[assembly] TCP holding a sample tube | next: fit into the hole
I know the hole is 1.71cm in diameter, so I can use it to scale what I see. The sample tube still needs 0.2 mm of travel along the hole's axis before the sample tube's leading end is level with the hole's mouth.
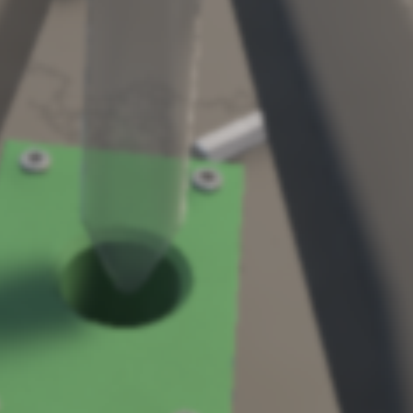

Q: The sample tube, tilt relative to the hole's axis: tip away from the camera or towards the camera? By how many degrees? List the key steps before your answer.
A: If it were straight, the sample tube would be seen about 46° from end-on
It's seen about 47° from end-on
Its rear end leans 47 - 46 = 1° away from the camera, so its tip points towards the camera
So: towards, 1°
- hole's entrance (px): [122, 275]
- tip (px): [127, 283]
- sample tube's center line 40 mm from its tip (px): [141, 45]
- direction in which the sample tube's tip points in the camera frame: [-0.06, 0.87, 0.48]
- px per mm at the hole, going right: 7.2
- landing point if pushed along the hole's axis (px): [127, 284]
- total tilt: 2°
